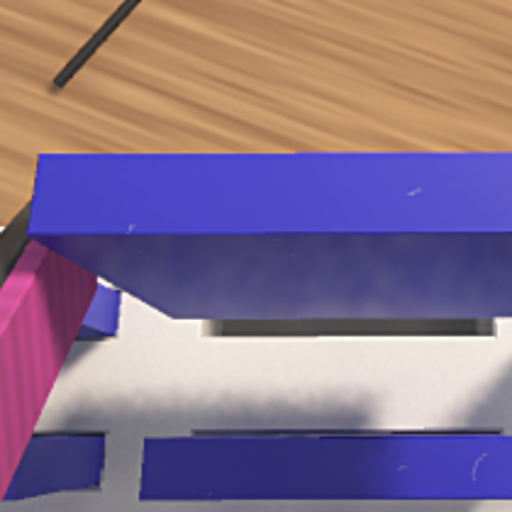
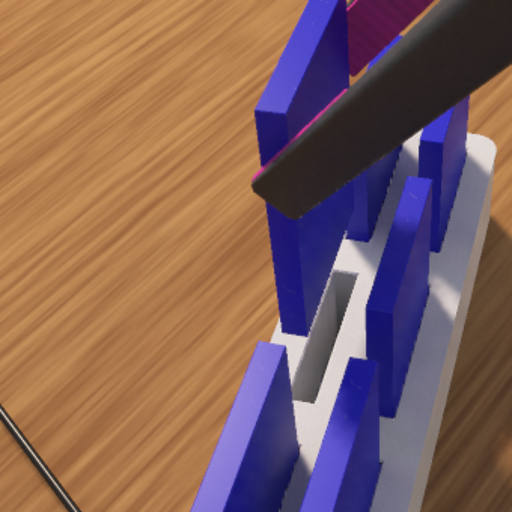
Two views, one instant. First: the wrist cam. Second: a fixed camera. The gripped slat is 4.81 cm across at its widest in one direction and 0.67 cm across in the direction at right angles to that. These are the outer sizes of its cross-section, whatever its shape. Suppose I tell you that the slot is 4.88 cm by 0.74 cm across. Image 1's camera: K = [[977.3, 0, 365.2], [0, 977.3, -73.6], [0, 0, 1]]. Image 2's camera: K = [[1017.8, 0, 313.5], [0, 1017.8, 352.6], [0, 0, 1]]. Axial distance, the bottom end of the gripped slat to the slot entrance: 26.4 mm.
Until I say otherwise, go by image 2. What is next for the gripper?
It's lined up and straight, so slide it straight in.
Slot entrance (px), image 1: [347, 312]
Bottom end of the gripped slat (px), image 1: [342, 293]
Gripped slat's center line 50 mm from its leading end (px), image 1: [331, 231]
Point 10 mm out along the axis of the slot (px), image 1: [346, 306]
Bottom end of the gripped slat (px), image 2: [319, 267]
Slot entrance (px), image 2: [324, 333]
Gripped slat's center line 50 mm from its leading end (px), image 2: [308, 111]
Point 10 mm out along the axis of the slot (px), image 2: [322, 309]
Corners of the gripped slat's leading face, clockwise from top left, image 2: [330, 205], [354, 208], [307, 337], [281, 333]
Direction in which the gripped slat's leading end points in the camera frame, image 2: [0.06, 0.64, 0.77]
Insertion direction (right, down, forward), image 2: [0.06, 0.64, 0.77]
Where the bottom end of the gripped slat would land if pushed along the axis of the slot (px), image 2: [324, 333]
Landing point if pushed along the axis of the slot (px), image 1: [346, 313]

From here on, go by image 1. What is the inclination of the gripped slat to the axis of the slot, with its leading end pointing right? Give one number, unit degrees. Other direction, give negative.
0
